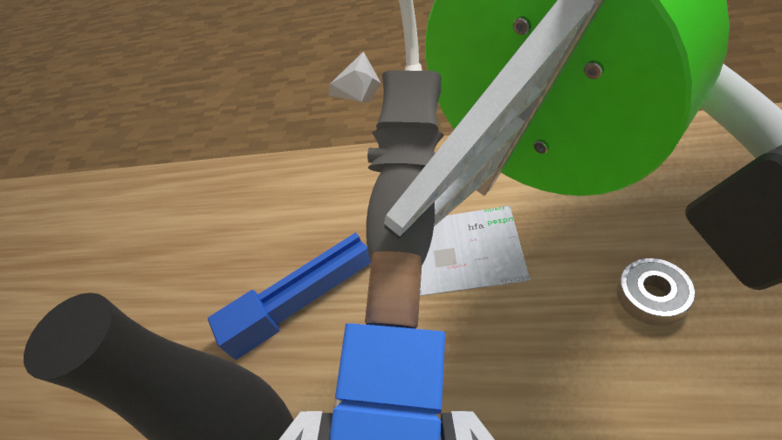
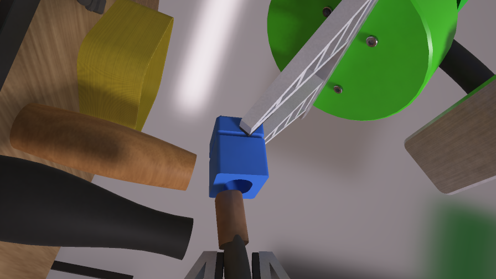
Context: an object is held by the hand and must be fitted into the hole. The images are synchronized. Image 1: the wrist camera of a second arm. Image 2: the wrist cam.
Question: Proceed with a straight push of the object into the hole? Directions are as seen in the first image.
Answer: No. Tilt the object's rear end 5° away from the camera, pivoting on its tip. Shift the object 1.6 mm right and 3.1 mm toward the camera. Then push it straight in.

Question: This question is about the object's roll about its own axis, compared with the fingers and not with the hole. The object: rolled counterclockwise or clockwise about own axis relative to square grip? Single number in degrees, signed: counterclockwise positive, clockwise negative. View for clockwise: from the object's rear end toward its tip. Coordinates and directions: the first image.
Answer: -12
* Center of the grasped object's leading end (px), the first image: (390, 326)
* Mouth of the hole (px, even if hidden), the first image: (397, 335)
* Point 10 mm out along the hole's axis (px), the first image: (401, 291)
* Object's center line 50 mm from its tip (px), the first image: (407, 134)
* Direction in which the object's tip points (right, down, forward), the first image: [-0.09, 0.93, -0.36]
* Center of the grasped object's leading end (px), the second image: (228, 196)
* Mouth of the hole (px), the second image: (237, 187)
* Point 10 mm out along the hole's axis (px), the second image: (238, 215)
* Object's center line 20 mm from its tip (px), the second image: (235, 257)
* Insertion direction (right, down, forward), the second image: [-0.06, -0.83, 0.55]
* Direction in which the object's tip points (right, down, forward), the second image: [-0.14, -0.84, 0.53]
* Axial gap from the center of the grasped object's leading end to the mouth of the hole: 2.5 mm
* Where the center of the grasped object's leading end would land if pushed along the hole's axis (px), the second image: (227, 189)
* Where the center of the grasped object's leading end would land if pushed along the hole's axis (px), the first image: (389, 337)
